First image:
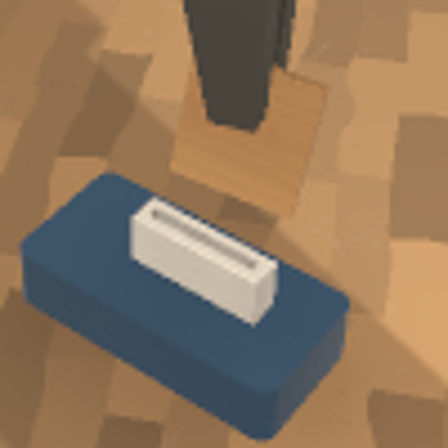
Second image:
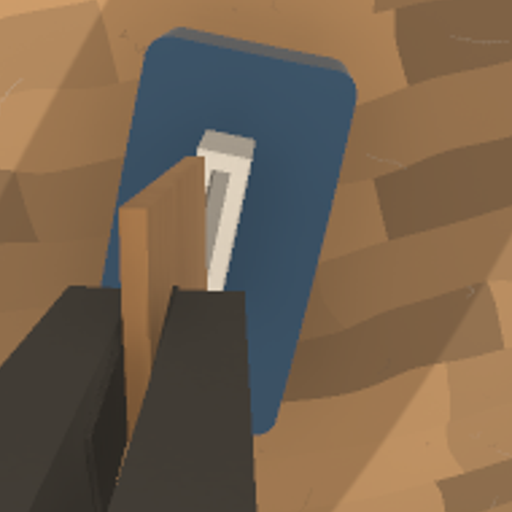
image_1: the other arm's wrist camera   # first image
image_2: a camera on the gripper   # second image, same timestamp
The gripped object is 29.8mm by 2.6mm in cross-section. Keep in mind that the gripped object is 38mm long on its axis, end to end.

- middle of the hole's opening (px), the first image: (203, 238)
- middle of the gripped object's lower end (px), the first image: (231, 192)
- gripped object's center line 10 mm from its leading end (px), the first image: (239, 159)
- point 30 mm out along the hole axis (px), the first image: (207, 142)
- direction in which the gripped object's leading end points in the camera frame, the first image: [-0.13, 0.79, 0.60]
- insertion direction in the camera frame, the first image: [0.00, 0.81, 0.59]
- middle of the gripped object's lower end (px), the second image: (197, 260)
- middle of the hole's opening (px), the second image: (202, 256)
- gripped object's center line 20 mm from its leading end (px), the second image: (171, 304)
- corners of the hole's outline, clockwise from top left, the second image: (211, 169), (230, 173), (194, 336), (177, 332)
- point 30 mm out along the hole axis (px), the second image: (178, 339)
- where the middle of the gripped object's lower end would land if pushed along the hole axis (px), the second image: (210, 218)
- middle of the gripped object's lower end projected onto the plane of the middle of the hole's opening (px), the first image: (227, 251)
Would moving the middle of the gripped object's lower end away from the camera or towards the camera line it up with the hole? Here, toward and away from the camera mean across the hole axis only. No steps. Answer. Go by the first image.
away
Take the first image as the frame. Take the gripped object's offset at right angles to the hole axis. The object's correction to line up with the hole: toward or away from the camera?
Away
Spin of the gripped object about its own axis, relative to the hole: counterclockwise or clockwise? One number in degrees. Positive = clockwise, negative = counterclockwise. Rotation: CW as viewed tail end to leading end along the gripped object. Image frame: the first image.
-13
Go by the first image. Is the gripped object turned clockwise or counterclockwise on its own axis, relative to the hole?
counterclockwise
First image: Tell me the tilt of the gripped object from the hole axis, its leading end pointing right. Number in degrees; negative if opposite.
-7
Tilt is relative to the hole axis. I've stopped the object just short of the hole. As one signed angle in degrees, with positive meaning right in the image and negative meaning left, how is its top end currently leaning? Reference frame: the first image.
7°
